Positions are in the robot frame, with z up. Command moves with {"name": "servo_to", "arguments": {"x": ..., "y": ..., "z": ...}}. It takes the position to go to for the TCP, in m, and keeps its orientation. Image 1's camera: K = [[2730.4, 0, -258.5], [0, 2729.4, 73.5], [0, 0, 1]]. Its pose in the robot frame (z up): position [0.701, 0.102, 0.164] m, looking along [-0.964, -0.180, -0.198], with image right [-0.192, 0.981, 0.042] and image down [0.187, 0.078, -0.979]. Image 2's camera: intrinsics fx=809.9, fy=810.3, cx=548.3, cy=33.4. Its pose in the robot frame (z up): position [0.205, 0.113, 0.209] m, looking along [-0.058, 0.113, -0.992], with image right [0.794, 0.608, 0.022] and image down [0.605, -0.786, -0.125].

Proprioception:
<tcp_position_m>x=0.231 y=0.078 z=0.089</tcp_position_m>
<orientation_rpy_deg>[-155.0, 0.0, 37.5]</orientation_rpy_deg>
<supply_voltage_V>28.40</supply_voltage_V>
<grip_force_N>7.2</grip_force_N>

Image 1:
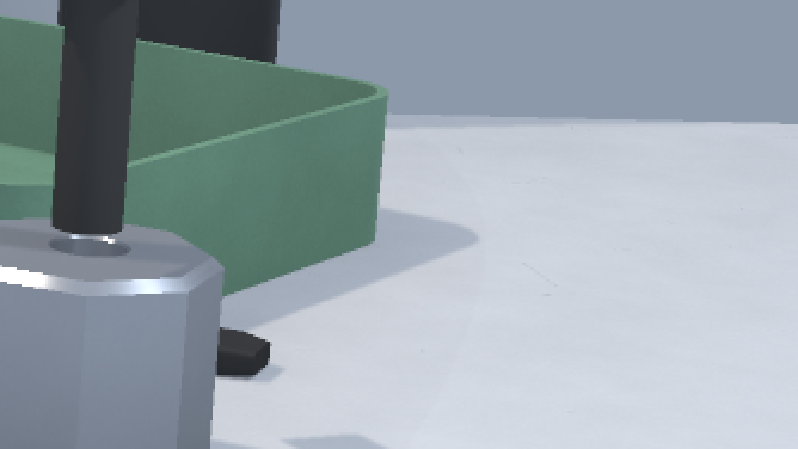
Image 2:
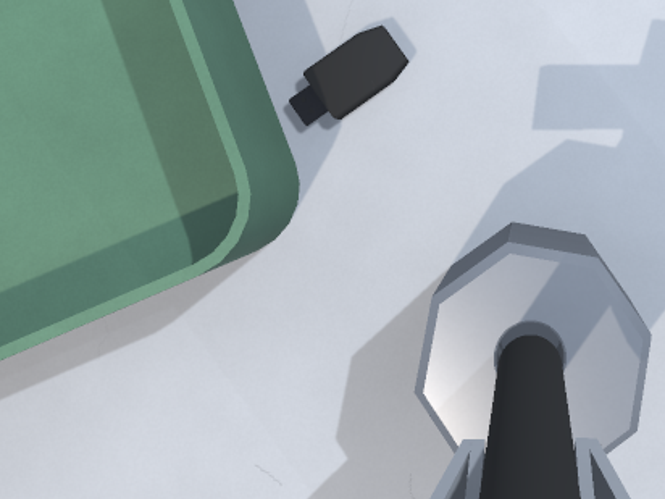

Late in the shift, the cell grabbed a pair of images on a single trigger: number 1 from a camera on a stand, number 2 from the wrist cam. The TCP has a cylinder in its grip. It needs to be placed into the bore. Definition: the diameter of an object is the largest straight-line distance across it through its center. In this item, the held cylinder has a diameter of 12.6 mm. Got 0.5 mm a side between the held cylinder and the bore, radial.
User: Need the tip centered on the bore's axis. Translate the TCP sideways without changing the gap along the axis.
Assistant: {"name": "servo_to", "arguments": {"x": 0.230, "y": 0.079, "z": 0.089}}

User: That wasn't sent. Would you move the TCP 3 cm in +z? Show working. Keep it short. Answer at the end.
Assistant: Now at x=0.231 y=0.078 z=0.089
Move by x=0.000 y=0.000 z=0.030
x: 0.231 + 0.000 = 0.231
y: 0.078 + 0.000 = 0.078
z: 0.089 + 0.030 = 0.119
Final answer: {"name": "servo_to", "arguments": {"x": 0.231, "y": 0.078, "z": 0.119}}
